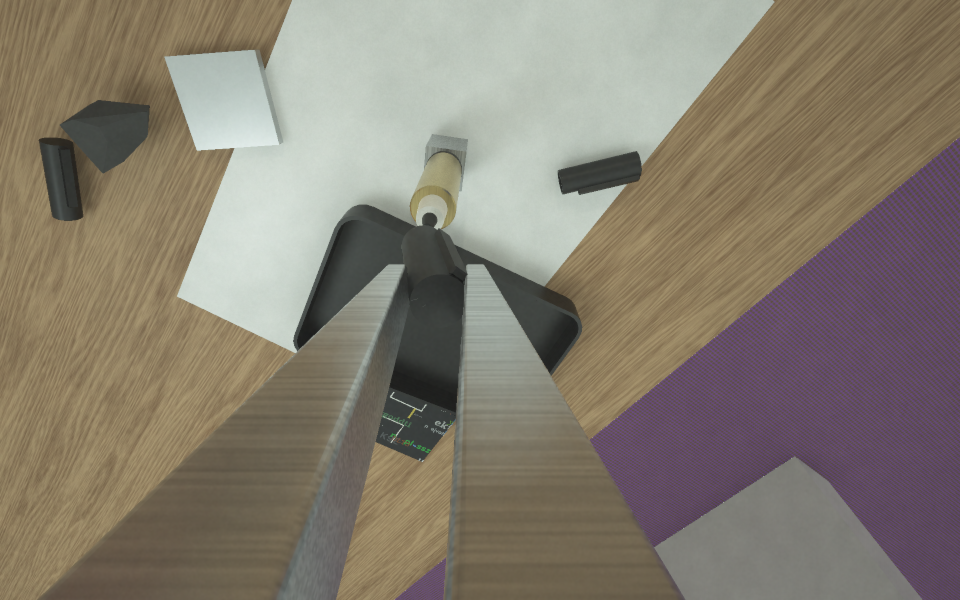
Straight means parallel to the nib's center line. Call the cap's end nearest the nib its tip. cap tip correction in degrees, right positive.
9
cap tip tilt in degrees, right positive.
-9
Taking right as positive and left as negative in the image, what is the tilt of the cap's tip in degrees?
-9°
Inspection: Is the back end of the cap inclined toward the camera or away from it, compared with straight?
The back end is inclined 8° toward the camera.
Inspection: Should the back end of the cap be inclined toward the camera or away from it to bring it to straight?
The back end should be inclined 8° away from the camera.
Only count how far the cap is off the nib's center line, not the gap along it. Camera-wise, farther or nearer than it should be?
Farther
